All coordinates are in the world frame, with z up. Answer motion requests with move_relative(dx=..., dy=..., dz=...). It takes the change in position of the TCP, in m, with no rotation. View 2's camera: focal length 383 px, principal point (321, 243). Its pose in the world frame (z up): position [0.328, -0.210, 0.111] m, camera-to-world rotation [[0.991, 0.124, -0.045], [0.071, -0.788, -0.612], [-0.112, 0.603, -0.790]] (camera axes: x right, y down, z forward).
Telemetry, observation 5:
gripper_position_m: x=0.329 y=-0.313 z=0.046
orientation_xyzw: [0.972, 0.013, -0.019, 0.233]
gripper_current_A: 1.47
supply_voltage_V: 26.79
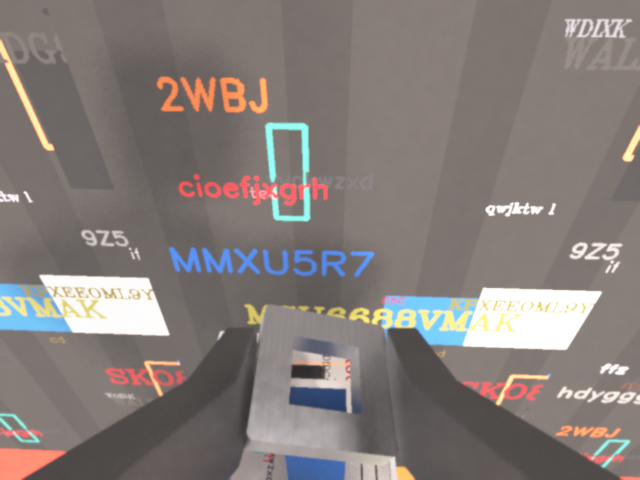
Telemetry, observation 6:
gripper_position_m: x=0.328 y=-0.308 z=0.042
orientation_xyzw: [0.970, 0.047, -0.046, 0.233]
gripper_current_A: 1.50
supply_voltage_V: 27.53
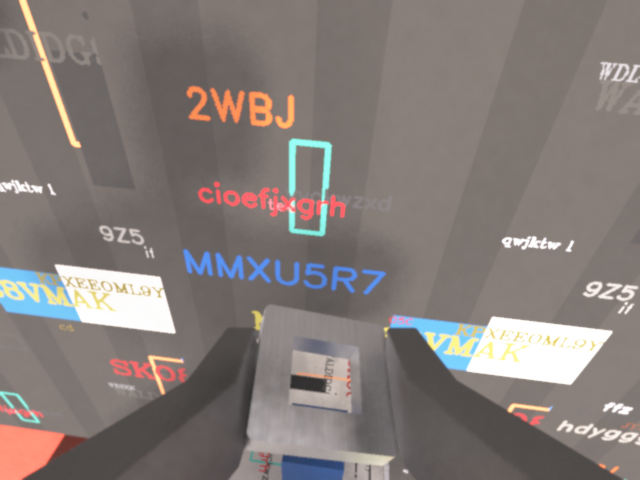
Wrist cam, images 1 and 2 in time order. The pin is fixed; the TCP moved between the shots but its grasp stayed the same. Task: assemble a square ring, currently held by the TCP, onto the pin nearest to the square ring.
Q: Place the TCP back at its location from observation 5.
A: move_relative(dx=0.001, dy=-0.005, dz=0.004)

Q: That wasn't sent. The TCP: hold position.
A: move_relative(dx=0.000, dy=0.000, dz=0.000)
